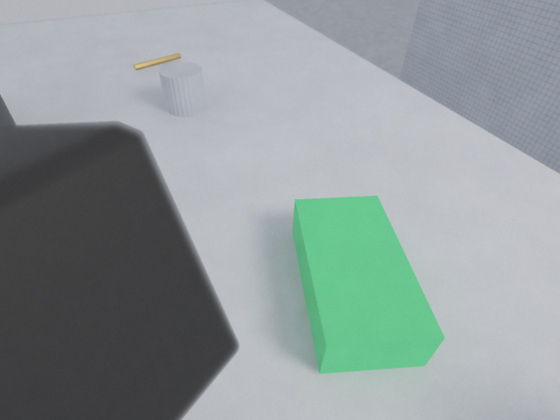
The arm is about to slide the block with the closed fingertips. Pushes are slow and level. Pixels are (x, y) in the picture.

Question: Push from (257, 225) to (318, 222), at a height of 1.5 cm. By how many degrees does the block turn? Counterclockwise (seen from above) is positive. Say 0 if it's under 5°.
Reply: -23
